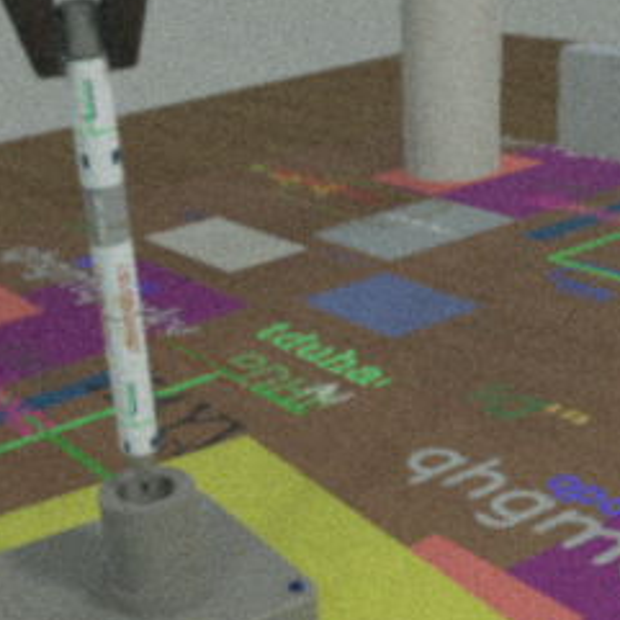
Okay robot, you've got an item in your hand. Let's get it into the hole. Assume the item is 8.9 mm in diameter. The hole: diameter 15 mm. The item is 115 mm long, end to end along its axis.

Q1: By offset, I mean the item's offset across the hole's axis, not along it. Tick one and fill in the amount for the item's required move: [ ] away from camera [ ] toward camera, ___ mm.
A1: Away from camera, 2.2 mm

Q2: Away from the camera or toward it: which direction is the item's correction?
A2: Away from the camera.

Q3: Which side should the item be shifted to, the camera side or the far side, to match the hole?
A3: The far side, 2.2 mm.
